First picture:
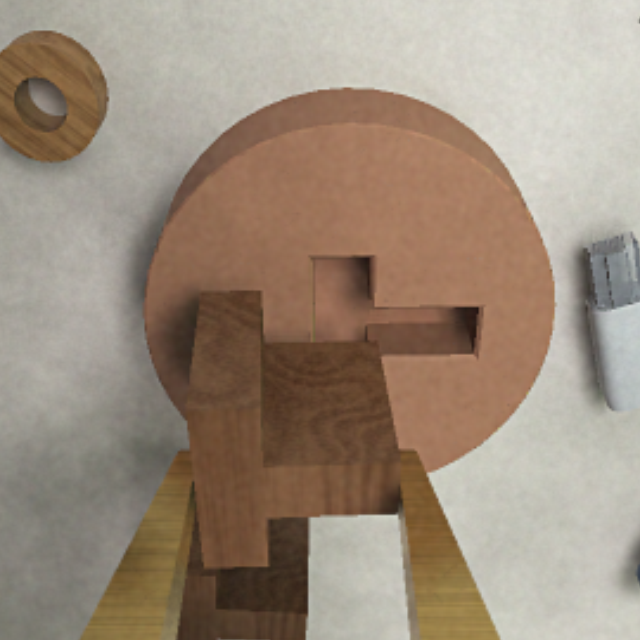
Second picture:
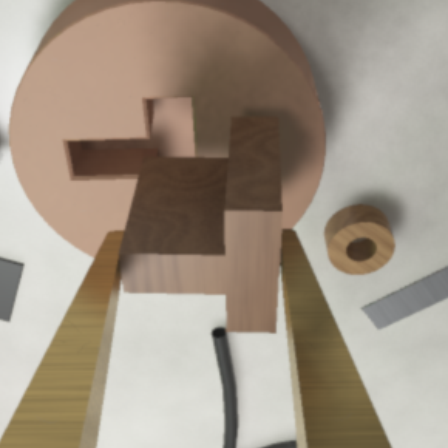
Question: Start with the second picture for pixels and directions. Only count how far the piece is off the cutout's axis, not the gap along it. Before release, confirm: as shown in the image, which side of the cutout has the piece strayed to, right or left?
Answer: Right
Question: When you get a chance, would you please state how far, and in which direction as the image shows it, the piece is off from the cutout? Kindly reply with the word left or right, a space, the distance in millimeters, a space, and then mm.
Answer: right 23.6 mm
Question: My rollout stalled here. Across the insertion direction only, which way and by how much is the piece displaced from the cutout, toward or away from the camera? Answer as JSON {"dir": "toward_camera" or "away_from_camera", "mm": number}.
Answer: {"dir": "toward_camera", "mm": 4.8}
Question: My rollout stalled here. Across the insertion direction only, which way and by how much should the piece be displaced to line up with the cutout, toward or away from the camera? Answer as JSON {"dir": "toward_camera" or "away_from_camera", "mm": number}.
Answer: {"dir": "away_from_camera", "mm": 4.8}
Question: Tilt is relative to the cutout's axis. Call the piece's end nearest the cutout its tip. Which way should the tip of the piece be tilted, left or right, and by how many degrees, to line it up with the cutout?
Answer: Left, 2.6 degrees
